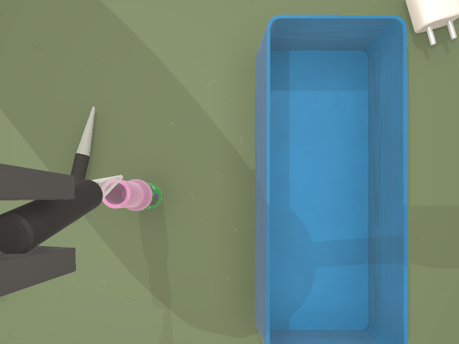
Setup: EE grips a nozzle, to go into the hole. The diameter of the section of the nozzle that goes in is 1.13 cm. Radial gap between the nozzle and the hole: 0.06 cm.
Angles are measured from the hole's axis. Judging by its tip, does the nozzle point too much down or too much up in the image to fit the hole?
up
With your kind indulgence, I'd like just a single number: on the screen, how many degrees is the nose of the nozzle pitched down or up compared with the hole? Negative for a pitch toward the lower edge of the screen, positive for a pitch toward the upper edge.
+13°
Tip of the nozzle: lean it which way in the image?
Left
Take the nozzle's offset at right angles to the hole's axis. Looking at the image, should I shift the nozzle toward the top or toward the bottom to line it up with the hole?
Shift it toward the bottom of the image.
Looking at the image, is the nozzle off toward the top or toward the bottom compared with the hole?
It's off toward the top of the image.
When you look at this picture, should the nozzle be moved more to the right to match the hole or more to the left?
left
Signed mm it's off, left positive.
-4.6 mm
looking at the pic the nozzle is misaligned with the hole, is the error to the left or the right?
to the right
